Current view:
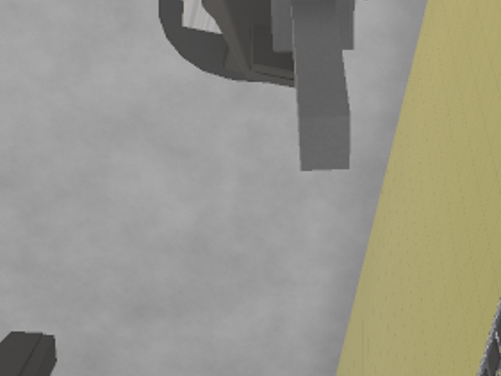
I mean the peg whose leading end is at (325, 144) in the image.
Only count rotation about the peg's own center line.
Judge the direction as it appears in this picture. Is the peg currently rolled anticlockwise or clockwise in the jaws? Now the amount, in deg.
17 degrees anticlockwise
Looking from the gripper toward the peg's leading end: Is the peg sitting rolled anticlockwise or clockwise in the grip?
clockwise
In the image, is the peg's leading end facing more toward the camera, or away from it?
toward
